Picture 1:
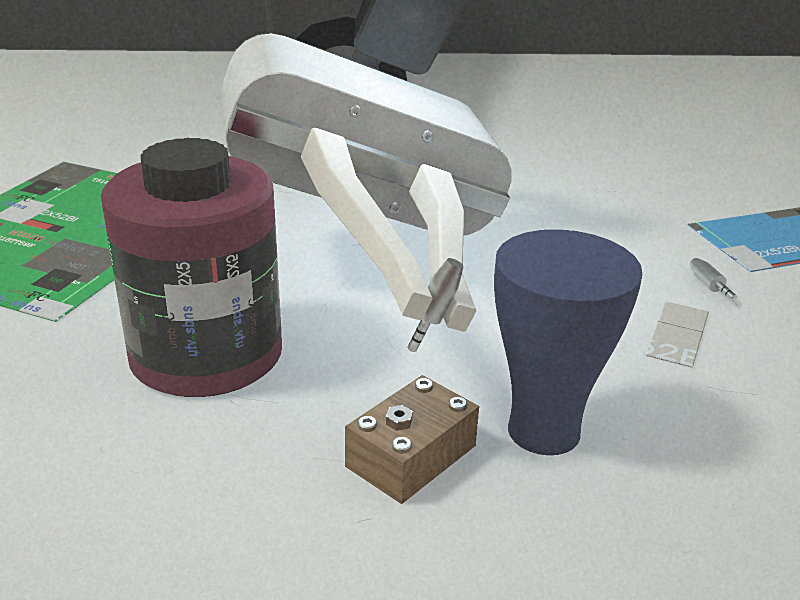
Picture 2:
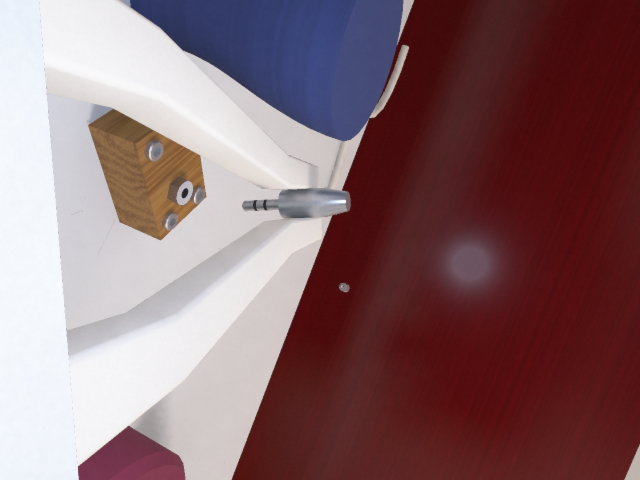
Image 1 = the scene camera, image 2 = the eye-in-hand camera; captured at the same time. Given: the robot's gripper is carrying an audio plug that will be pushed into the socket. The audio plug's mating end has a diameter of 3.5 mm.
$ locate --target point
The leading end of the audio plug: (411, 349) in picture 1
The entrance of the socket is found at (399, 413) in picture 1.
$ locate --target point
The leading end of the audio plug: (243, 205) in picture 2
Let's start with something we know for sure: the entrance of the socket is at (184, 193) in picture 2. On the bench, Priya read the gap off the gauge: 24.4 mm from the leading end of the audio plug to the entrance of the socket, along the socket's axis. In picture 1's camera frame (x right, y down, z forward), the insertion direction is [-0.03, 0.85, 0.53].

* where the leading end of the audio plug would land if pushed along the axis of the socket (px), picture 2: (182, 181)

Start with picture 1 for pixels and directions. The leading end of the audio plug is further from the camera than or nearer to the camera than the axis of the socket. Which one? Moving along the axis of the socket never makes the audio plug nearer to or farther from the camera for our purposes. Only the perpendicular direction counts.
further

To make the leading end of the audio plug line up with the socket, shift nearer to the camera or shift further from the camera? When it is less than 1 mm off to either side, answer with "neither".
nearer
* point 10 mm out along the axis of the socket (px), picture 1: (400, 390)
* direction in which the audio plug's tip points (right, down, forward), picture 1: [-0.39, 0.81, 0.43]
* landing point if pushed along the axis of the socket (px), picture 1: (409, 406)
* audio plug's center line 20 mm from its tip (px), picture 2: (301, 203)
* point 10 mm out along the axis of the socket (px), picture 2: (208, 202)
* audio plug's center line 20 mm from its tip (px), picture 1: (436, 301)
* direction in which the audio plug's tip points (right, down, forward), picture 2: [-0.95, 0.02, 0.32]

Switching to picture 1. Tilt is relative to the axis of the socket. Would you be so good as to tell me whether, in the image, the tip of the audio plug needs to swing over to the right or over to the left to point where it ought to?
It needs to swing 22° over to the right.

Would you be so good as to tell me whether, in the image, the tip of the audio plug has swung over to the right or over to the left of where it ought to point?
It has swung 22° over to the left.

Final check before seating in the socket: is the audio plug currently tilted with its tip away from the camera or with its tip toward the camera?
It is tilted with its tip 4° toward the camera.
